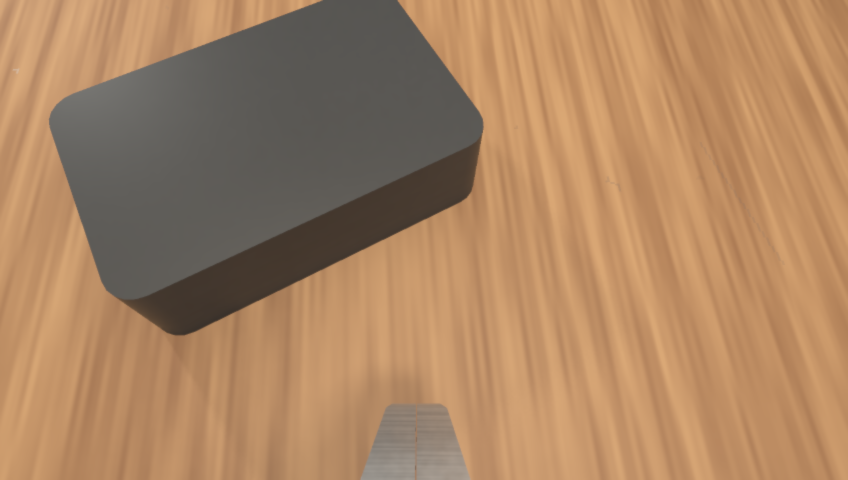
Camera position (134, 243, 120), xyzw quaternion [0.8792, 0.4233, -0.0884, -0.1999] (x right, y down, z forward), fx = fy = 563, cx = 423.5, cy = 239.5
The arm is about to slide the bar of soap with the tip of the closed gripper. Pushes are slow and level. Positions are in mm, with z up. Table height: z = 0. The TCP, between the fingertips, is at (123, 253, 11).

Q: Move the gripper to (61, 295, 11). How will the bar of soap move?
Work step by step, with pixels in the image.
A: The push goes from (416, 414) to (396, 97).
In the image, it goes mostly up.
The center of mass is at (279, 151).
The push's line passes right of the center of mass.
Pushing up, right of the center of mass, turns it counterclockwise.
Answer: It slides, and turns counterclockwise by about 35° (seen from above).
